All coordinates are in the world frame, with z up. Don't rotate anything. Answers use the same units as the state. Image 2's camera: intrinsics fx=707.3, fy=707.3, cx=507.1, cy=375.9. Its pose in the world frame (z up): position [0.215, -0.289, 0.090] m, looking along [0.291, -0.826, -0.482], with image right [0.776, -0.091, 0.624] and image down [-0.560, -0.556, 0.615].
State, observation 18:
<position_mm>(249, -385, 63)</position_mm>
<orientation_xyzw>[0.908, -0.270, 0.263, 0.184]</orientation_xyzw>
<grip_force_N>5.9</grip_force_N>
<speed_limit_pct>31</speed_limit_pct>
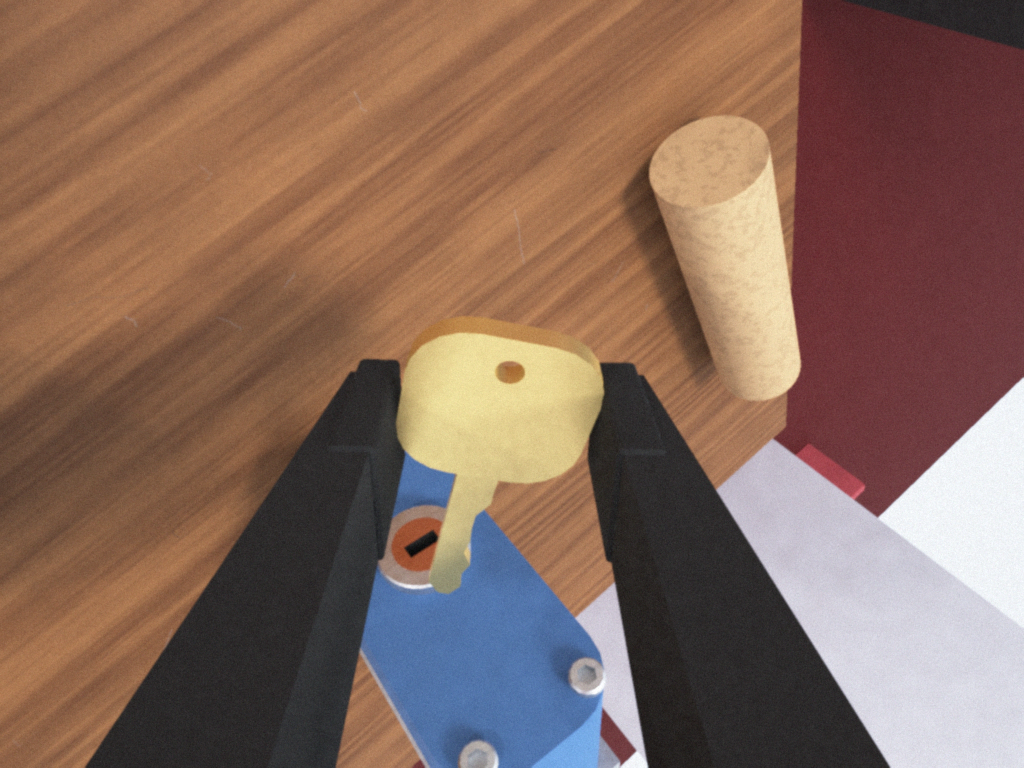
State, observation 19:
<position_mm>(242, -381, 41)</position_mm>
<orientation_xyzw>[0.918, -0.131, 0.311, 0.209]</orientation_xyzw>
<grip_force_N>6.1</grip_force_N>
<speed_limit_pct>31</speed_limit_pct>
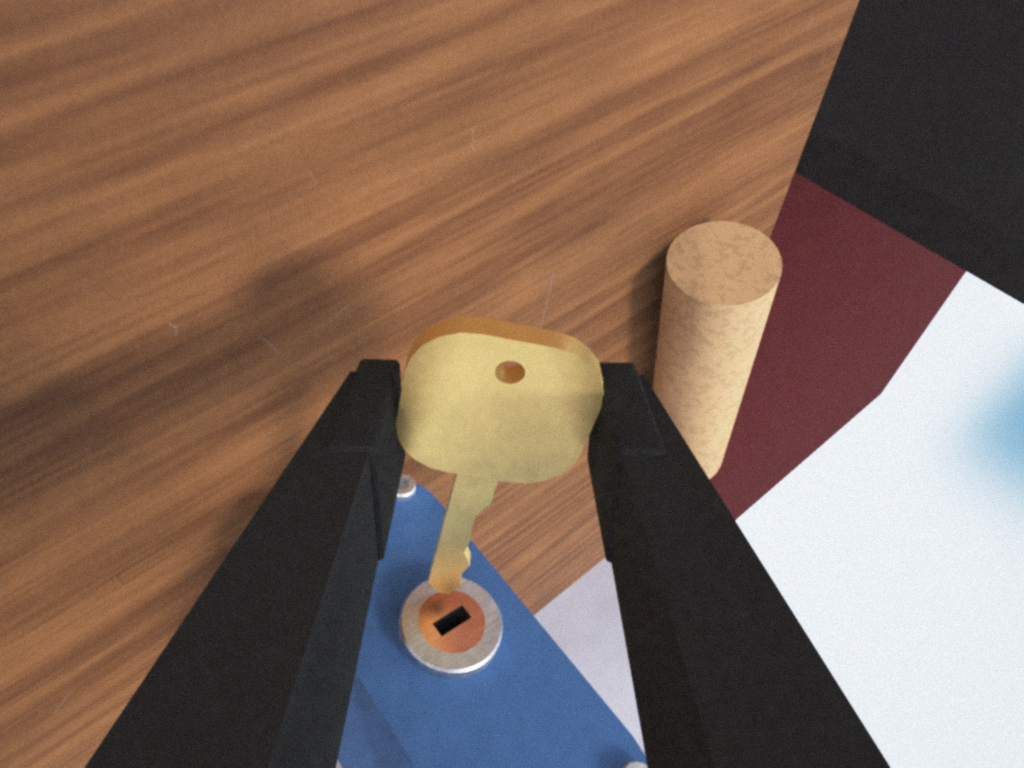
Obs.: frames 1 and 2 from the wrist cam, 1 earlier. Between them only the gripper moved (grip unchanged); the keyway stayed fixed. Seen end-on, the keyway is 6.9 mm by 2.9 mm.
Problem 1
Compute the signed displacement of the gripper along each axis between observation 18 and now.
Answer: (-7, 4, -22)
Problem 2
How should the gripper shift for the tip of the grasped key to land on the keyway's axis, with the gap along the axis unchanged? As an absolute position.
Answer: (241, -381, 46)
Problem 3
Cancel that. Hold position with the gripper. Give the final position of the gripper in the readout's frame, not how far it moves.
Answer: (242, -381, 41)
